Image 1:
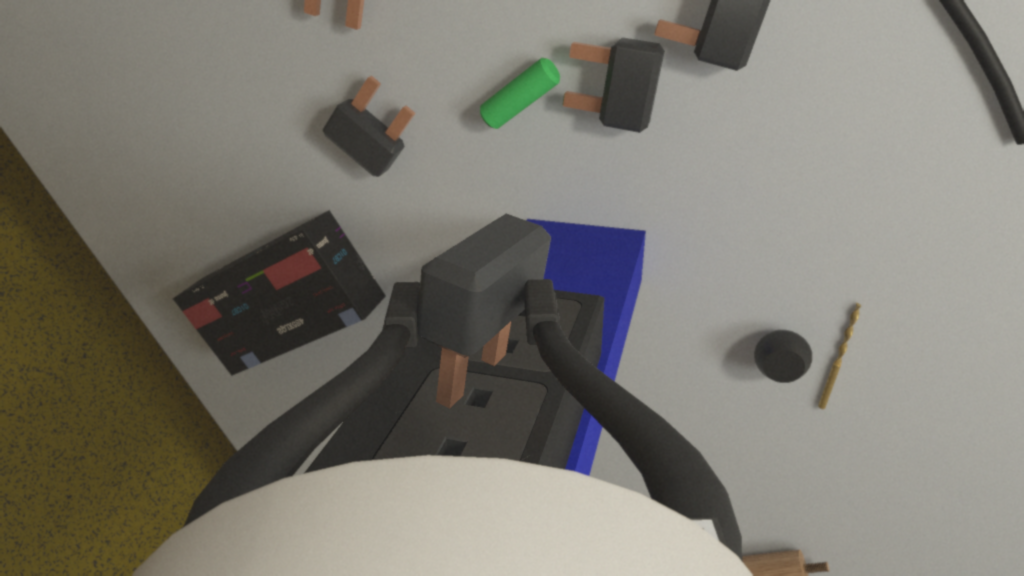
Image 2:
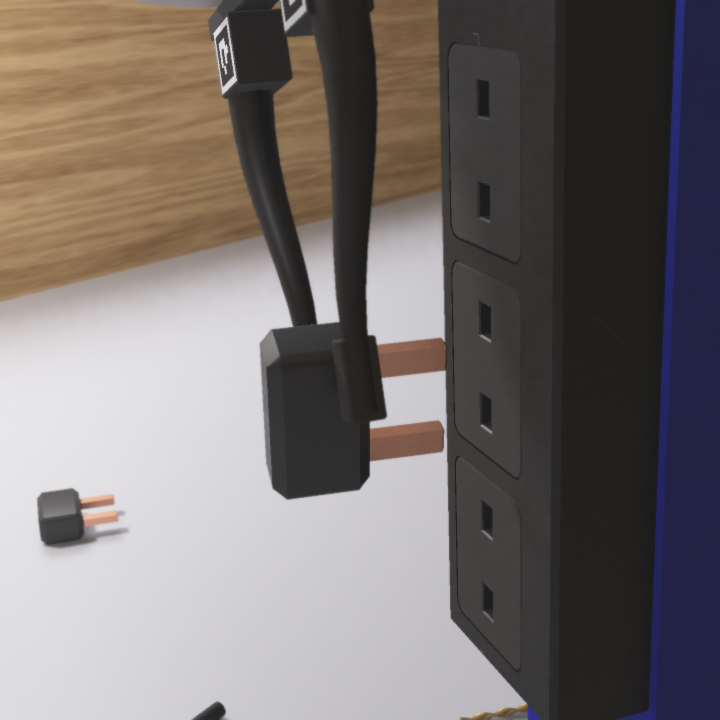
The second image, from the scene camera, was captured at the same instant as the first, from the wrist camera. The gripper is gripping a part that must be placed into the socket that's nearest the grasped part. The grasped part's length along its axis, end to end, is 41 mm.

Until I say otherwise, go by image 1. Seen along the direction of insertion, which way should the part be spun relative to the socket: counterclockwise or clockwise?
It should be spun counterclockwise.
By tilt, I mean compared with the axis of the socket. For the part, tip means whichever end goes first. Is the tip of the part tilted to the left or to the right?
The tip is tilted to the left.
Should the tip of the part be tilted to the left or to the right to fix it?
The tip should be tilted to the right.
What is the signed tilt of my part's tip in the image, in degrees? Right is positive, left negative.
-9°
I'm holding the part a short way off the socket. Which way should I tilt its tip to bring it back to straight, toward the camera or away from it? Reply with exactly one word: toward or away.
toward
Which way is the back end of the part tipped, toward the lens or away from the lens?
Toward the lens
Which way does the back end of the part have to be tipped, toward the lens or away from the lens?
Away from the lens
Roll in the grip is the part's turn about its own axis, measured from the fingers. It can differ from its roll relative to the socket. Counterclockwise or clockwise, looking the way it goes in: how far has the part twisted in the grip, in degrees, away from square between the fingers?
clockwise, 30 degrees
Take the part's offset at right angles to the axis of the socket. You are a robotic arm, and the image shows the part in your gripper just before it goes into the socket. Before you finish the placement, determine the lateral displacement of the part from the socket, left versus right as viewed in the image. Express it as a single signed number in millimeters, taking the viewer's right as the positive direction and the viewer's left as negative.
+2.3 mm
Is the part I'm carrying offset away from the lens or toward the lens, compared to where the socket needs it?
It's offset away from the lens.
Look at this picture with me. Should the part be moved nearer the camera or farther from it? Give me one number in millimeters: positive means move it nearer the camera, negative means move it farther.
+4.7 mm
